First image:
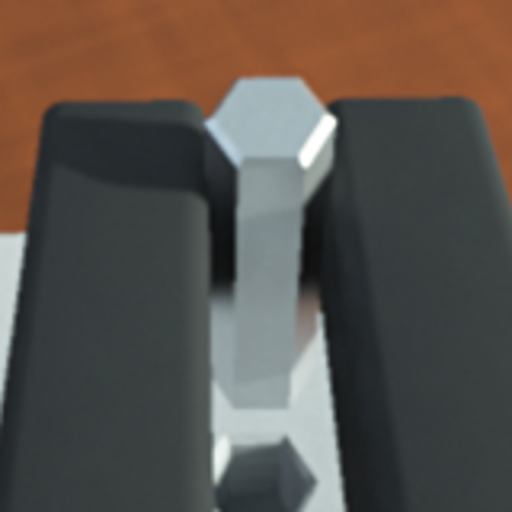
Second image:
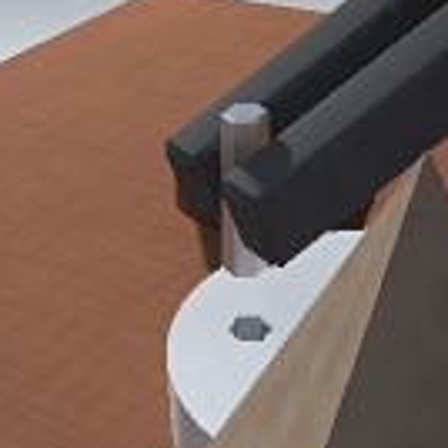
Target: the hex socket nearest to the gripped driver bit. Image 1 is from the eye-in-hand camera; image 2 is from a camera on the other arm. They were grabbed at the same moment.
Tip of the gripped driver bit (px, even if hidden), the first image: (259, 369)
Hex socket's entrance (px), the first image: (257, 483)
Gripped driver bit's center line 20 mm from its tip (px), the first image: (265, 215)
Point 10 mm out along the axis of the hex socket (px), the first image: (259, 421)
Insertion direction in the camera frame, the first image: [0.00, 0.71, 0.70]
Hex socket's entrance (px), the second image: (251, 328)
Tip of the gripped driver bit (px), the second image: (244, 268)
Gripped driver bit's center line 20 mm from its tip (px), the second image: (245, 171)
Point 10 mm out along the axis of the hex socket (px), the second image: (251, 287)
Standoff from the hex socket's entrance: 15 mm
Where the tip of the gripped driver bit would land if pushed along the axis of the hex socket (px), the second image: (244, 331)
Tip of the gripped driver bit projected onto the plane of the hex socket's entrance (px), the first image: (255, 465)
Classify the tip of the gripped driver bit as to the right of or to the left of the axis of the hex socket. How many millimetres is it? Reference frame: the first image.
0 mm
